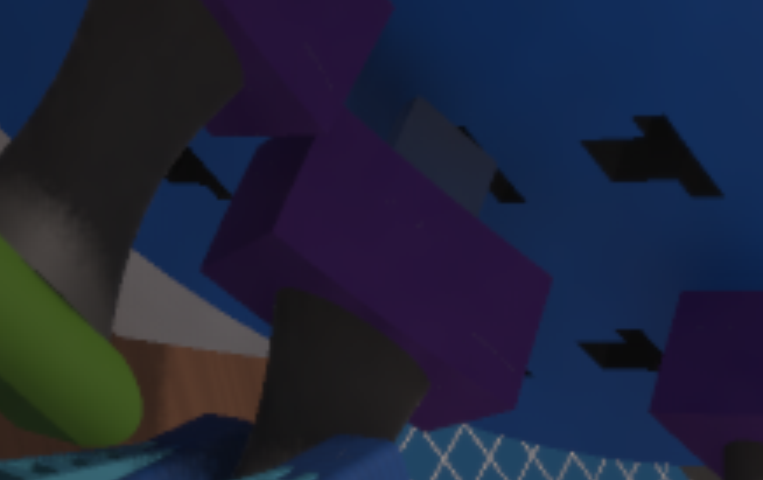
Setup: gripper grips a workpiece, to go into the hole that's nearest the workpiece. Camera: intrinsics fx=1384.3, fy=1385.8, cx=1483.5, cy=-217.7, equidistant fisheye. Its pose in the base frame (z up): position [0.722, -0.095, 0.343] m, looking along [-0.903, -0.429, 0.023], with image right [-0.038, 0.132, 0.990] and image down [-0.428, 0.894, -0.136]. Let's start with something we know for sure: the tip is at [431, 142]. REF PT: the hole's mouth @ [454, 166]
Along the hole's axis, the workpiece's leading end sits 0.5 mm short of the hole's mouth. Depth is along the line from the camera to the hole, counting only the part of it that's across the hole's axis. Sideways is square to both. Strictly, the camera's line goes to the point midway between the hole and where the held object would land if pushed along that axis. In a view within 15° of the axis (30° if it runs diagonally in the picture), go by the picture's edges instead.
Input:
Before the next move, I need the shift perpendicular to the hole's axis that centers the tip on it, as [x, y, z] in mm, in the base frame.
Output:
[-4.5, 2.3, -0.2]
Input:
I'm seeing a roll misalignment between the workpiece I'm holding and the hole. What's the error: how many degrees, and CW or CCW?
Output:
18° CCW
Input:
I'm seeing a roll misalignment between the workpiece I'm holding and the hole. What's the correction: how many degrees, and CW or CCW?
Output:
18° CW
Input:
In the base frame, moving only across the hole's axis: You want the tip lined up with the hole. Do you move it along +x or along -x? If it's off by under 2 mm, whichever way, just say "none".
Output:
-x
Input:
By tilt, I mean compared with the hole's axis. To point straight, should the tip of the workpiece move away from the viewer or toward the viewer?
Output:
toward
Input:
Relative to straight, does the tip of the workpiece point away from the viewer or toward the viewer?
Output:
away
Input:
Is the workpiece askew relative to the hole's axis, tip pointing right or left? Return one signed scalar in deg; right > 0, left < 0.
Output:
-1
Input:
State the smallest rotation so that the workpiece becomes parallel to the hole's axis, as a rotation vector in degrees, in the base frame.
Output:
[-2, 1, 0]
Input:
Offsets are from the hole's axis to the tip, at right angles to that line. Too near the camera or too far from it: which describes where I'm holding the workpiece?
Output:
Too near the camera.
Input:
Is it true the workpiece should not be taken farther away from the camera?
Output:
No
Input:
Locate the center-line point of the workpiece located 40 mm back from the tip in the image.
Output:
[320, 436]
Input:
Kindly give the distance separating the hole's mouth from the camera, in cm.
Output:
18.2 cm
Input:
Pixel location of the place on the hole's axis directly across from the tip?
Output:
[453, 169]
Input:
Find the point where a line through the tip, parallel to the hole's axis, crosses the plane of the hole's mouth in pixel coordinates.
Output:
[433, 139]
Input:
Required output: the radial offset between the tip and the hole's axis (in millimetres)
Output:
5.0 mm
